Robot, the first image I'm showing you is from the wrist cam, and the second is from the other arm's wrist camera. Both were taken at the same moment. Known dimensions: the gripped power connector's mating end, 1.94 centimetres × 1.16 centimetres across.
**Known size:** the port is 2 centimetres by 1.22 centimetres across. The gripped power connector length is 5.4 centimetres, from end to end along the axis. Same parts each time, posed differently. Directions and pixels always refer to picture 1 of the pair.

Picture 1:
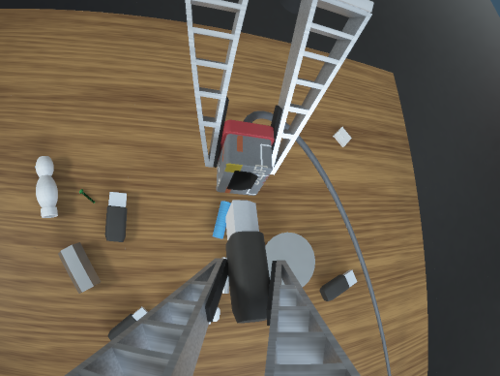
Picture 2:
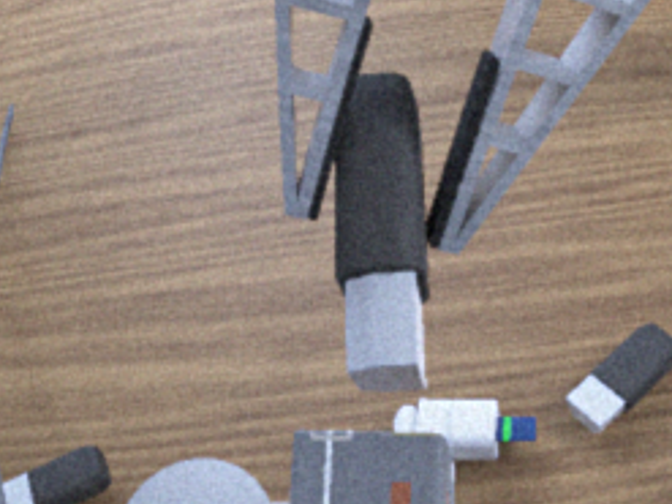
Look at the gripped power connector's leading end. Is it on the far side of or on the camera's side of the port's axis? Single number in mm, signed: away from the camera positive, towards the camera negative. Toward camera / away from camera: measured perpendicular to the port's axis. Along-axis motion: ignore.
4.4
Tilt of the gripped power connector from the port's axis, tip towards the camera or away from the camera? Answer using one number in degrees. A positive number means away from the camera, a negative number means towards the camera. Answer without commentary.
2
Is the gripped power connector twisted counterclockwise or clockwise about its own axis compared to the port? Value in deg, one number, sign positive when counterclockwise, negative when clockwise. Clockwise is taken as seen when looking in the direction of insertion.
1
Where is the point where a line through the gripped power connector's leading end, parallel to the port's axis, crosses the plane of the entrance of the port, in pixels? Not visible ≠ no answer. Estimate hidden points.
(240, 185)

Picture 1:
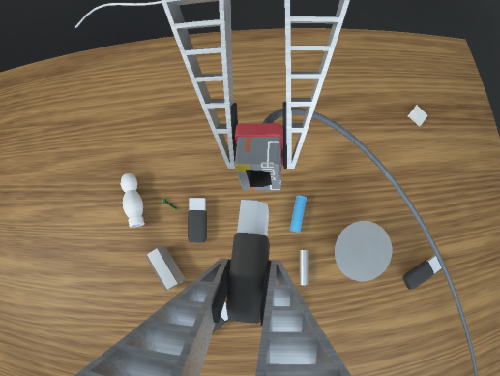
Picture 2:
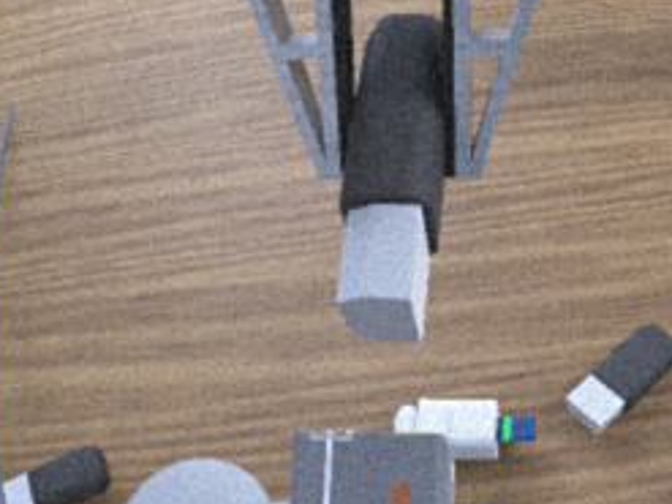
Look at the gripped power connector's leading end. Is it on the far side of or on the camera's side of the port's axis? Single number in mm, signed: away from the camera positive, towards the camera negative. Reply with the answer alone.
-7.4
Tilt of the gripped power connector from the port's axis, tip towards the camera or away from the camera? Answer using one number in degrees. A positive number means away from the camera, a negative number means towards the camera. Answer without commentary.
-2
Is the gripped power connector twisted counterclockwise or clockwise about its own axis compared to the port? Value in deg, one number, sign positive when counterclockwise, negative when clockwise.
0
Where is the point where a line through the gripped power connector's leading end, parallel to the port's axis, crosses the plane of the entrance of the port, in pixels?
(258, 172)

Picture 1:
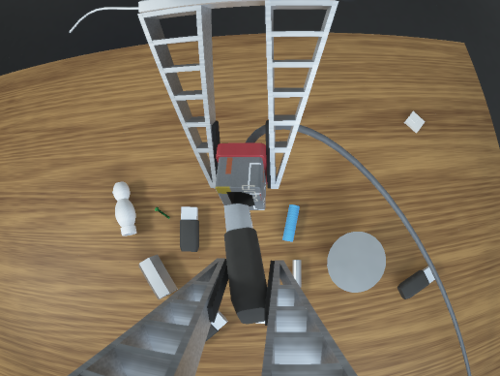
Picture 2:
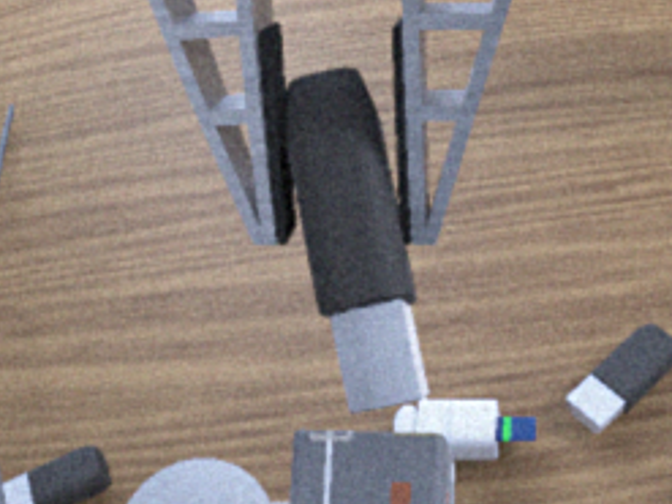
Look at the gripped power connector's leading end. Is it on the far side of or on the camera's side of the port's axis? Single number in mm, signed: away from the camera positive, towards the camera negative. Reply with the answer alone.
1.7
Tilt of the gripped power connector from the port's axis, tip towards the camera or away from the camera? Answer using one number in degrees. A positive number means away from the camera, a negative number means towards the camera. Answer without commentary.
19
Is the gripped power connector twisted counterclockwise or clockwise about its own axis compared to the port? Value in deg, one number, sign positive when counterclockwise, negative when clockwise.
0
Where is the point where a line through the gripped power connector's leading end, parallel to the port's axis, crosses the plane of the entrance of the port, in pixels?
(239, 201)

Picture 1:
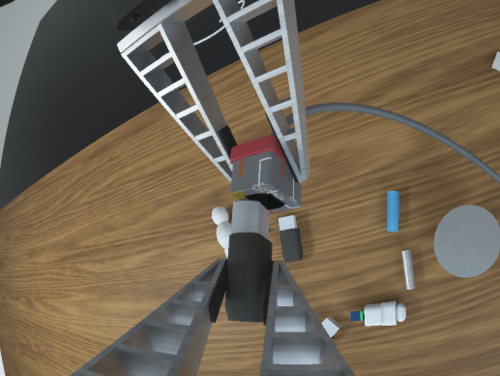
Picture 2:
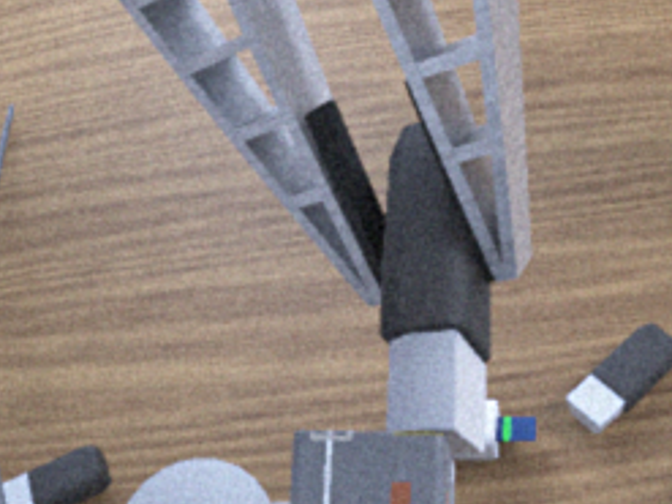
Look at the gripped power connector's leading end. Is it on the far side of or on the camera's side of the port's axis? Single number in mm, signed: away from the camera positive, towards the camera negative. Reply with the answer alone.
5.6
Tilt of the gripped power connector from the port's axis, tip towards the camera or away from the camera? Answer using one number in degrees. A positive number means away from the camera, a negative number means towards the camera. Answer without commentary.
0
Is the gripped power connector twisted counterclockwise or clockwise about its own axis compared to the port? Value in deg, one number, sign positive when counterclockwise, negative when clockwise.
-12
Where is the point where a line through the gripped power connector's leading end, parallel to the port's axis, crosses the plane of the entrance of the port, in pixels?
(253, 205)

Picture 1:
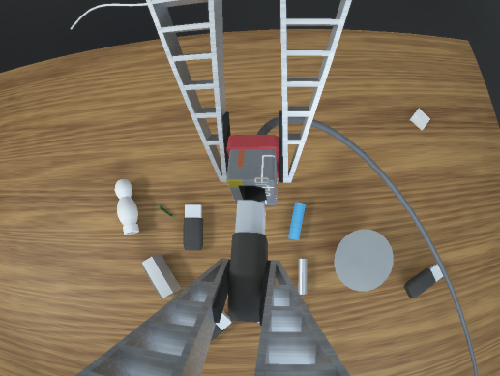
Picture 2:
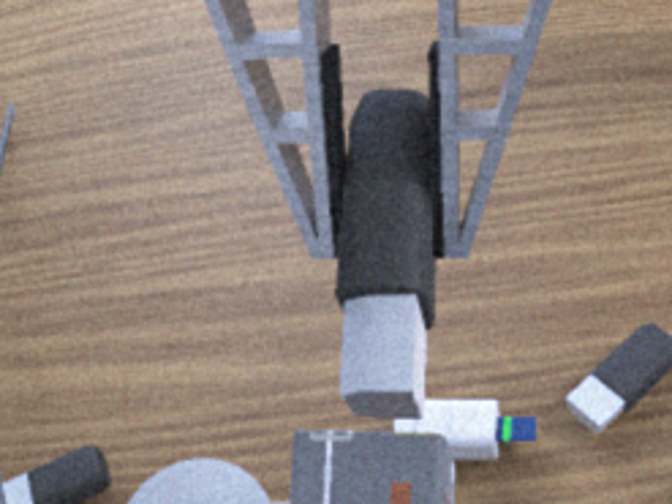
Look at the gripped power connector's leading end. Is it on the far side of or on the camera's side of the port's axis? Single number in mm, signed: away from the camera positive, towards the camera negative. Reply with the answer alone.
0.0
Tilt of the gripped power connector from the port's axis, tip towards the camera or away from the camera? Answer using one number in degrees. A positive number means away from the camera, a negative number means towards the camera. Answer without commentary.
0
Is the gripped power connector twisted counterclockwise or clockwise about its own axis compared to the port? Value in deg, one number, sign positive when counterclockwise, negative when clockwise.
0
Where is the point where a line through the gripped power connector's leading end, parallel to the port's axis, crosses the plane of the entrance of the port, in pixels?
(253, 194)

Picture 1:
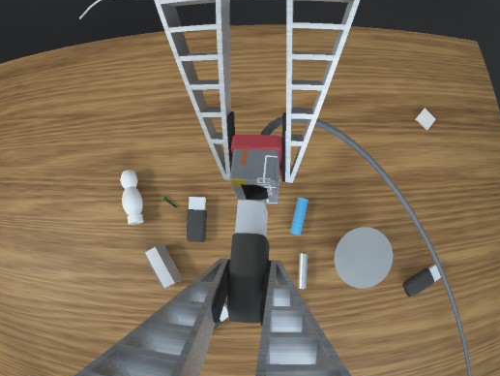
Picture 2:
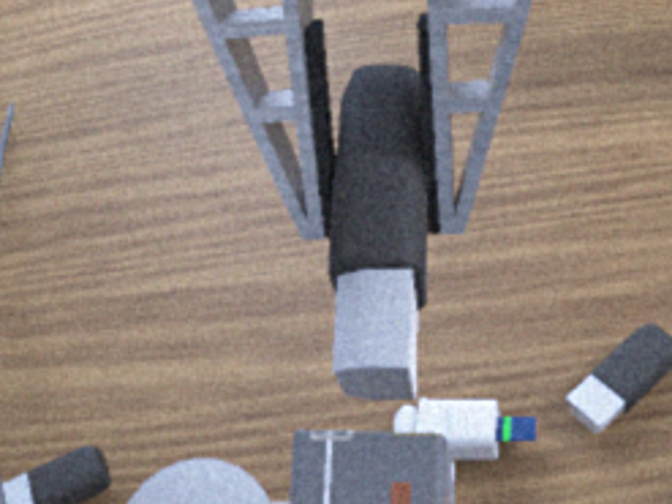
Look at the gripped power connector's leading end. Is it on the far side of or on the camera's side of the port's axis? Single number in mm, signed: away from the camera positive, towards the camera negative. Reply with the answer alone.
-4.9
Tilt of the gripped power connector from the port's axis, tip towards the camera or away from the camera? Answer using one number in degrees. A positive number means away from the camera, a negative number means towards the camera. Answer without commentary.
-1
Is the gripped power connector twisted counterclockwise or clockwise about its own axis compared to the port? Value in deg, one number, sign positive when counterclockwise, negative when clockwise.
2
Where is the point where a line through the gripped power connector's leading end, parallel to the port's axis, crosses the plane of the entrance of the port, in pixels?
(255, 189)
